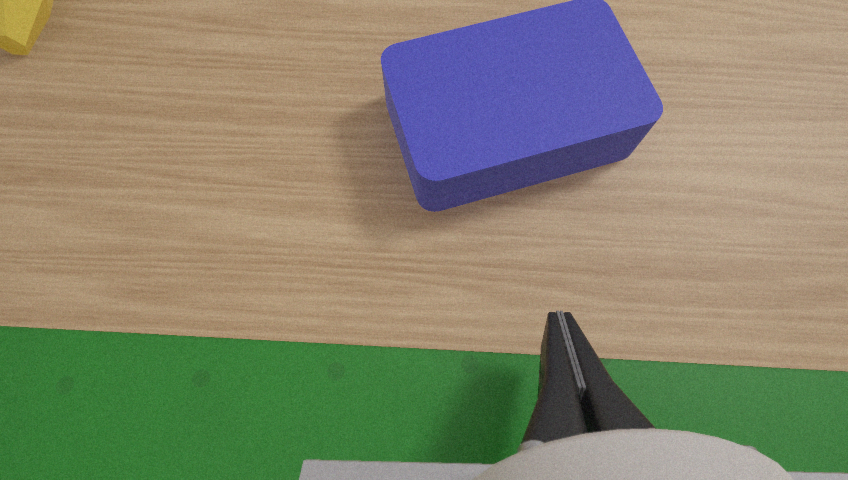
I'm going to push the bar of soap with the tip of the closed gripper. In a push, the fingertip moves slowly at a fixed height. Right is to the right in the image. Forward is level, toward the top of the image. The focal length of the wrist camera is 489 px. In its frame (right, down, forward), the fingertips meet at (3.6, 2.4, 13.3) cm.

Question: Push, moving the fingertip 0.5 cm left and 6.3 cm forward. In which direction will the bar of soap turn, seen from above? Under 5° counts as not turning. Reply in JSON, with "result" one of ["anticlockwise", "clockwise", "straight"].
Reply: {"result": "straight"}

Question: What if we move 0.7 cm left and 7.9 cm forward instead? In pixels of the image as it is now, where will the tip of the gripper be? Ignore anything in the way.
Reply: (510, 85)

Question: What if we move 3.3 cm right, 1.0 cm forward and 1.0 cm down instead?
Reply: (653, 299)

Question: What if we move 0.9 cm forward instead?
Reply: (552, 296)

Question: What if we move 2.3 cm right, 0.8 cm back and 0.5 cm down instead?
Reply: (636, 360)
